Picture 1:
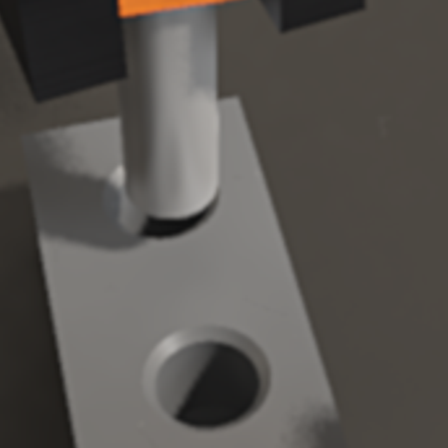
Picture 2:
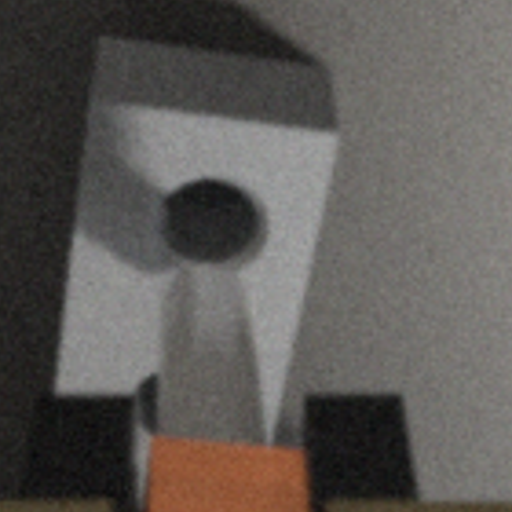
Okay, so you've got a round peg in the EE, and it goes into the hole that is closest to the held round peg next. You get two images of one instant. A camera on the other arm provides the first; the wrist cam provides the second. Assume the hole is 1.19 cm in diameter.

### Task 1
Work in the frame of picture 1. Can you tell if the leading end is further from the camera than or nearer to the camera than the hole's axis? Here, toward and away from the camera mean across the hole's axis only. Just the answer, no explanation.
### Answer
nearer

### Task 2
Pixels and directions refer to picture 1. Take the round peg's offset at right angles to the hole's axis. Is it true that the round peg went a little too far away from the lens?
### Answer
No

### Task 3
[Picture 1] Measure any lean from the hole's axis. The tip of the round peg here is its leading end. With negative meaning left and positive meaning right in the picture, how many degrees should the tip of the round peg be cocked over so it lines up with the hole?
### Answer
2°

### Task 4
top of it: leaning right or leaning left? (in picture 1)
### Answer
right
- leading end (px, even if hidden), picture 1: (171, 189)
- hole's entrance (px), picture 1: (160, 195)
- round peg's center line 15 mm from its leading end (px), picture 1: (167, 99)
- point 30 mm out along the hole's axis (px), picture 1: (143, 16)
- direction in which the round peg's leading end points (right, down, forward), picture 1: [-0.01, 0.68, 0.74]
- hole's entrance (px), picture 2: (208, 227)
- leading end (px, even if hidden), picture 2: (206, 300)
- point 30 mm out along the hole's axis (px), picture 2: (206, 380)
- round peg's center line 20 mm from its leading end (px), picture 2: (211, 406)
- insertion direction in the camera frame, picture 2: [0.00, -0.55, 0.83]
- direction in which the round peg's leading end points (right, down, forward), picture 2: [-0.03, -0.55, 0.83]
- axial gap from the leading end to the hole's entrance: 7 mm
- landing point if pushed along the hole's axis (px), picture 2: (206, 266)
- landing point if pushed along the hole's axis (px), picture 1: (174, 227)

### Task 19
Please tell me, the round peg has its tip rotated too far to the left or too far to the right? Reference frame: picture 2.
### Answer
Too far to the left.
